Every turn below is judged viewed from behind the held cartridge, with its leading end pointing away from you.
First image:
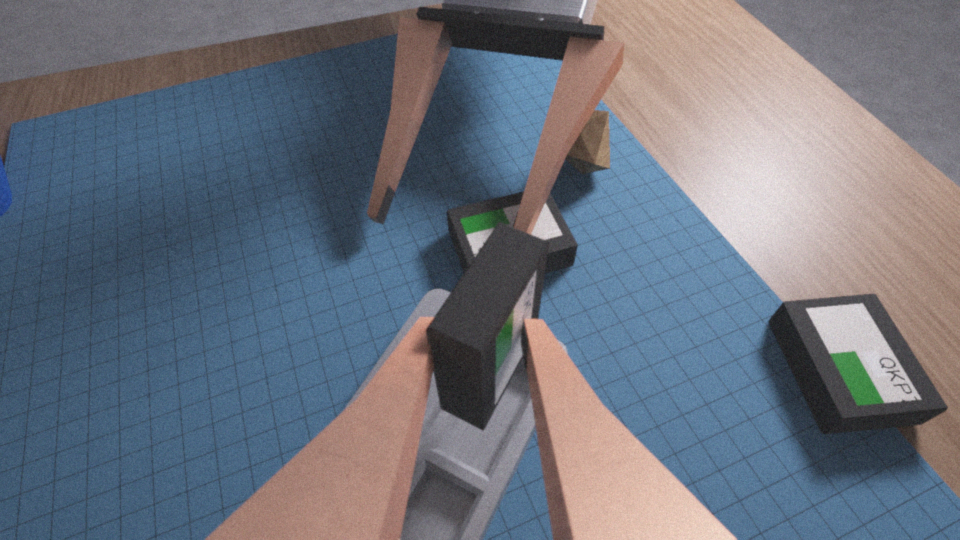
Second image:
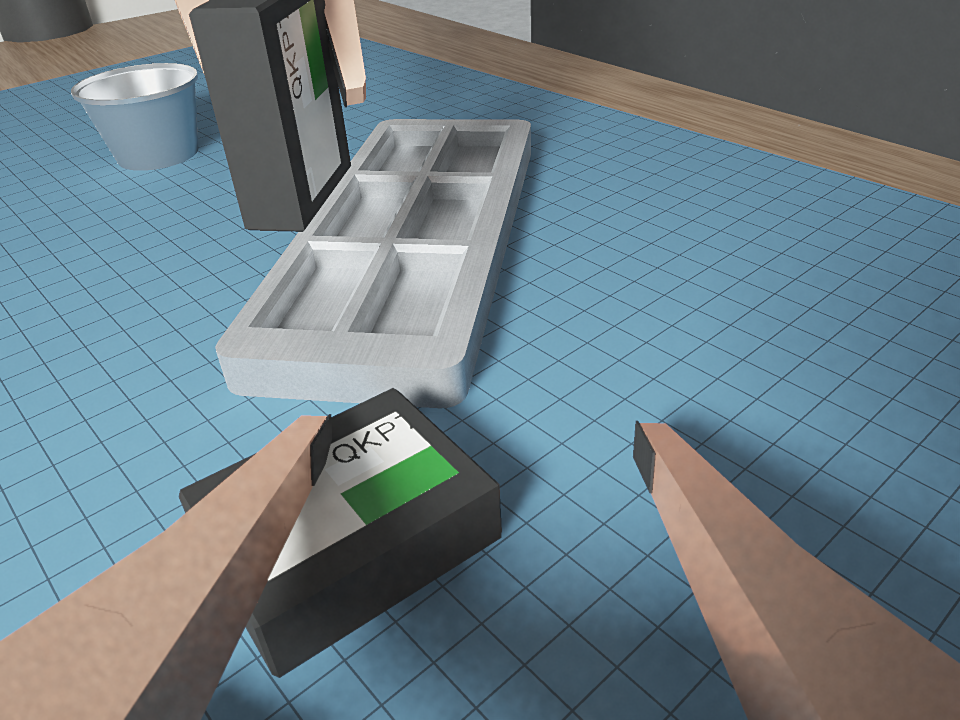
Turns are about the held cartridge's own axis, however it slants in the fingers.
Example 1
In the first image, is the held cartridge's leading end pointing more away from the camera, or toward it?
away
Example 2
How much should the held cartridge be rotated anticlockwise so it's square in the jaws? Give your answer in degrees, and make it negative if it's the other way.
+27
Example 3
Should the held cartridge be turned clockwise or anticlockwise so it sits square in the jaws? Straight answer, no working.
anticlockwise
